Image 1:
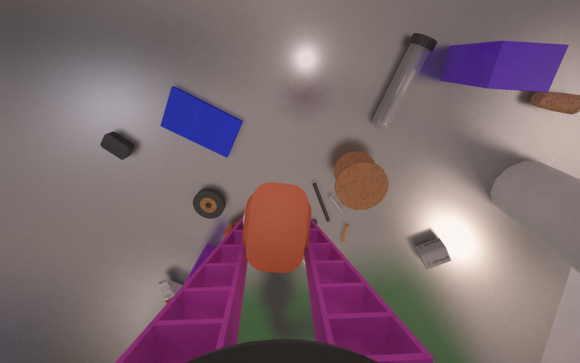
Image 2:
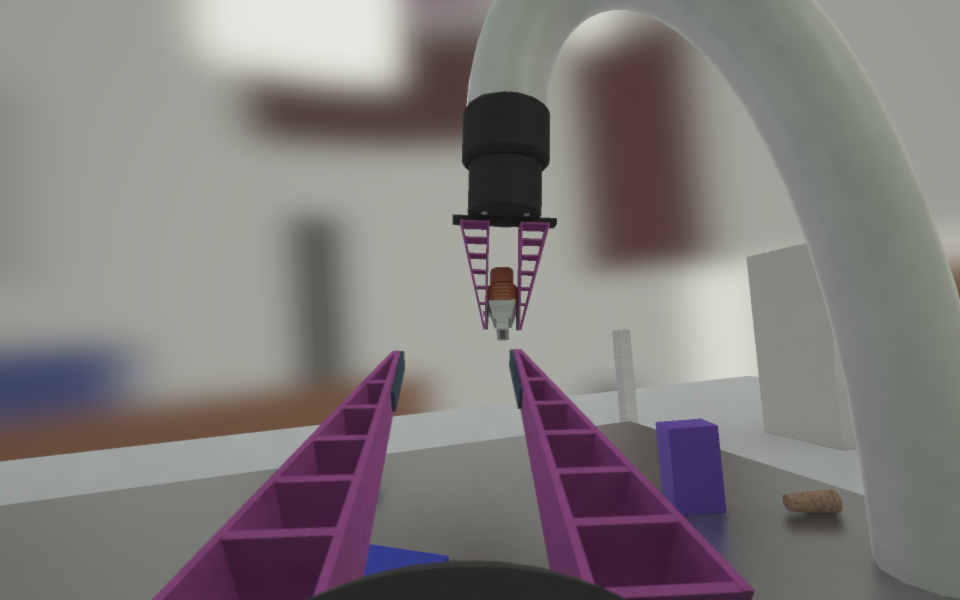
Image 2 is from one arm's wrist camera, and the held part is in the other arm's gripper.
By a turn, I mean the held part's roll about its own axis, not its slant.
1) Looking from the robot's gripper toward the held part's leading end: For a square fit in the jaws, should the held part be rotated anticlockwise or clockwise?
anticlockwise
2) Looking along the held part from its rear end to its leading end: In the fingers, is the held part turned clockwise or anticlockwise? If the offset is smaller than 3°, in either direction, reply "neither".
clockwise
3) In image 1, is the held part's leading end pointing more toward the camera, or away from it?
away
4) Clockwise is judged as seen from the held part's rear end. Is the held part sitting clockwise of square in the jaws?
yes
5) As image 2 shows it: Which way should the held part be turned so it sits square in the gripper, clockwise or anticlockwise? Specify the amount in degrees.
6.5° clockwise
